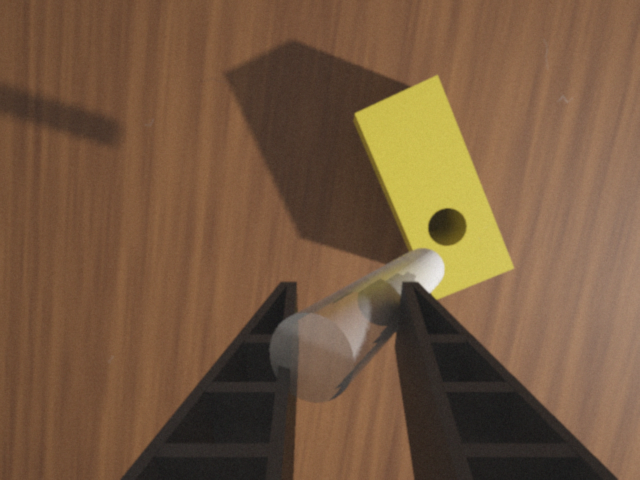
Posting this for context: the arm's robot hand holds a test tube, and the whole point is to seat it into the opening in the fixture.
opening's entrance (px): (447, 227)
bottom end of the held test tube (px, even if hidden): (423, 268)
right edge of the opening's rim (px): (466, 227)
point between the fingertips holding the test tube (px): (348, 315)
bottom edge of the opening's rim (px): (446, 246)
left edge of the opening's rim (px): (427, 227)
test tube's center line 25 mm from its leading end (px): (404, 283)
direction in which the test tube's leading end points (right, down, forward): [0.38, -0.09, 0.92]
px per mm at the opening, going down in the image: 2.6
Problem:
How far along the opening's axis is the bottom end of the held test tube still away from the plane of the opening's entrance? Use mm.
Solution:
Hard to tell from nearly end-on: probably 36 to 56 mm. A side view would settle it.
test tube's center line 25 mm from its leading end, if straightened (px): (440, 293)
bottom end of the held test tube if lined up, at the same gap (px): (480, 251)
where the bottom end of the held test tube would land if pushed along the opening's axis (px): (404, 240)
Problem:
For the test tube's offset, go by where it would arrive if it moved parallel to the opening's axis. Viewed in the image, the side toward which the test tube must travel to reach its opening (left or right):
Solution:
Right
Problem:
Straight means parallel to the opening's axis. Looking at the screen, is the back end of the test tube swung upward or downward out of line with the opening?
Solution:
upward
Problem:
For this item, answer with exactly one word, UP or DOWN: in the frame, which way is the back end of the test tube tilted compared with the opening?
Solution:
UP
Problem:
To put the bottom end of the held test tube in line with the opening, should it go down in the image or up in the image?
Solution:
up
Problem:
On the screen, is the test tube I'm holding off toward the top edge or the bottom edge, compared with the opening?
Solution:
bottom
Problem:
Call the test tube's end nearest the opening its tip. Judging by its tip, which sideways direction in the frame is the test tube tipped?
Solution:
Right
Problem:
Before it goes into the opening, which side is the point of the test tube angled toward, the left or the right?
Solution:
It's angled toward the right.
